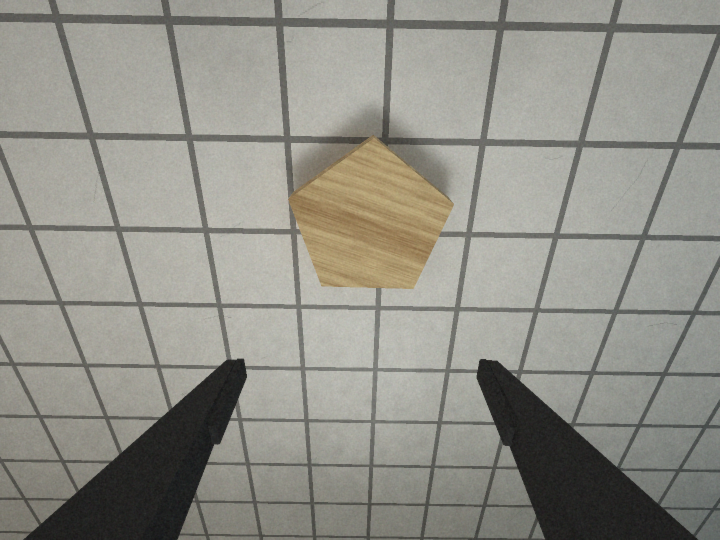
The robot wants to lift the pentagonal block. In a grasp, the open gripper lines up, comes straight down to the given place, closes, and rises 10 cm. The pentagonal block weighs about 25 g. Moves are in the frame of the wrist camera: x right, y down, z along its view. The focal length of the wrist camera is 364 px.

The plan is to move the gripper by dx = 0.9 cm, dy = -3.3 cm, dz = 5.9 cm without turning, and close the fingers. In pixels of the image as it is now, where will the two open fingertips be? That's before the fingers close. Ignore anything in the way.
[304, 265] and [457, 265]

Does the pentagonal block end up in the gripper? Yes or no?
Yes

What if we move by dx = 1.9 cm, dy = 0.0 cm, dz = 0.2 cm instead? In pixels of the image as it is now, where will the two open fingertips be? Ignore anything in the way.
[305, 365] and [533, 366]
